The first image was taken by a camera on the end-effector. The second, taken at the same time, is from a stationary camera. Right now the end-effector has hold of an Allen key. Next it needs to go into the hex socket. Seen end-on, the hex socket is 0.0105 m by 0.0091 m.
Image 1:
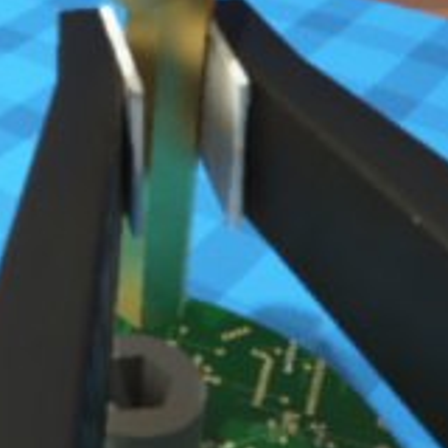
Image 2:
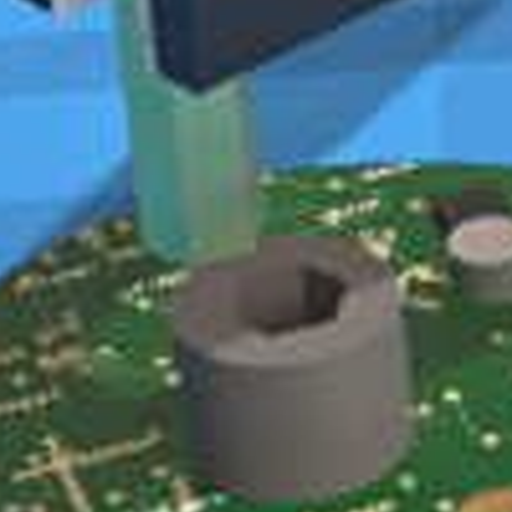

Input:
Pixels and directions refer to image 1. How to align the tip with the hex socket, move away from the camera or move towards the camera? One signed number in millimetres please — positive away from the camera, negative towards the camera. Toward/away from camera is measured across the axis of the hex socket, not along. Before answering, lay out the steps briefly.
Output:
Image 1: tip at (147, 307), hex socket at (132, 382)
Image 2: tip at (205, 237), hex socket at (284, 299)
Let g be the gap along the axis, d the offset away from image 1's camera, and s the offset to the right in image 1
s ≈ 1.1 mm
In image 1 it looks 9.2 mm out along the axis: 0.73 g + 0.69 d = 9.2
In image 2 it looks 5.3 mm out along the axis: 0.83 g - 0.25 d + 0.5 s = 5.3
Solving: g = 7.4 mm, d = 5.5 mm
So: -5.5
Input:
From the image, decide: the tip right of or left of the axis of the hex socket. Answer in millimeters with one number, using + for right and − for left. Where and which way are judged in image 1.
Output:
+1.1
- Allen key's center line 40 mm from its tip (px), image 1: (169, 17)
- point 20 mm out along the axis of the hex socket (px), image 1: (141, 252)
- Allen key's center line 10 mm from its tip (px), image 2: (192, 127)
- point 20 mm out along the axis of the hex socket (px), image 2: (260, 79)
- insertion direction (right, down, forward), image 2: [0.04, 0.86, 0.52]
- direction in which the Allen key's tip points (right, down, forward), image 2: [0.04, 0.86, 0.52]
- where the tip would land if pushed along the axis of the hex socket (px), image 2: (214, 318)
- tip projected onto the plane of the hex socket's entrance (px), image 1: (144, 352)
